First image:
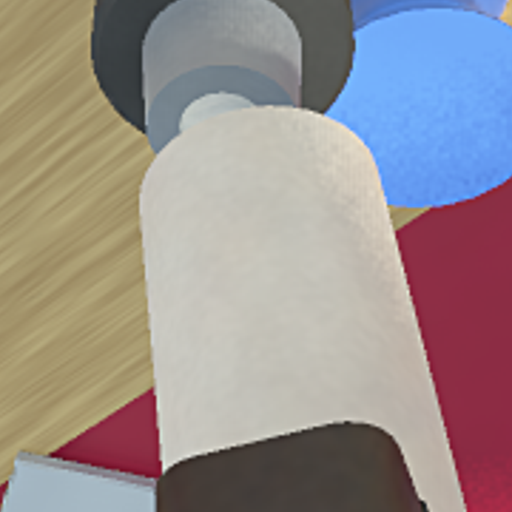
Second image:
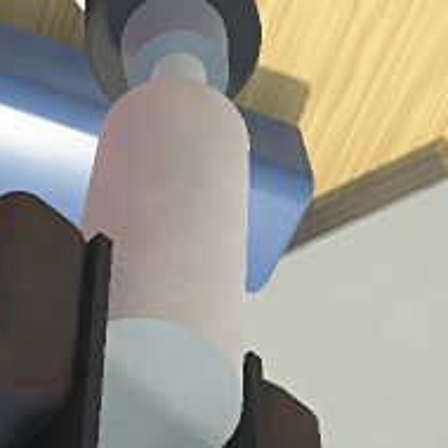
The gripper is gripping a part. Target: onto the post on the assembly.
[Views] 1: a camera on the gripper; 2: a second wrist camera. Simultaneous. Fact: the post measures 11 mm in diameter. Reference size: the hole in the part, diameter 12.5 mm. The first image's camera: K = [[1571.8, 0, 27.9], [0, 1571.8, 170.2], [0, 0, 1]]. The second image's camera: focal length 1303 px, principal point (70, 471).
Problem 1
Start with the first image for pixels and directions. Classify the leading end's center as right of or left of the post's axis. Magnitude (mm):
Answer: Right, 2.2 mm
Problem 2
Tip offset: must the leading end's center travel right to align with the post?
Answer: No
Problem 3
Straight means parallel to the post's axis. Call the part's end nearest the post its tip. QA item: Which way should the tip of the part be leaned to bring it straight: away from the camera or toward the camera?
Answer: The tip should be leaned 3° away from the camera.
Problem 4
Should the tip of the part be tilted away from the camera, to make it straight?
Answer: Yes
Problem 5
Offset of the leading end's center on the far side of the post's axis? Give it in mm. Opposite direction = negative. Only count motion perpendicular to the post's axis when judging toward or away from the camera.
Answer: -1.8
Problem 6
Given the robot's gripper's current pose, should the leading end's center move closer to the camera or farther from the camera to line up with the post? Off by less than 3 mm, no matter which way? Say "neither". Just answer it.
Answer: neither
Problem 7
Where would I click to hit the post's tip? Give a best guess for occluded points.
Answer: (222, 179)
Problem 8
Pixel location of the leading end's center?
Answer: (258, 195)
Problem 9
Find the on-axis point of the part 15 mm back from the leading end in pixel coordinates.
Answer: (291, 387)
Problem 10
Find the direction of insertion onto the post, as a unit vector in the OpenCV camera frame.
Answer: [0.09, -0.62, 0.78]
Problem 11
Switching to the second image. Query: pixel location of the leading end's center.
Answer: (173, 147)
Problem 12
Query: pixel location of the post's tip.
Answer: (181, 103)
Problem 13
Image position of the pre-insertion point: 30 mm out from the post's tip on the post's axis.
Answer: (204, 274)
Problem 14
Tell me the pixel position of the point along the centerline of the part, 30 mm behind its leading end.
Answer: (151, 328)
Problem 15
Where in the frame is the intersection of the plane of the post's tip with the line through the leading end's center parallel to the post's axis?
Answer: (171, 129)
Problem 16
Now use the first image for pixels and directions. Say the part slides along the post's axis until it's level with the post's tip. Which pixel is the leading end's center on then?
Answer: (256, 156)
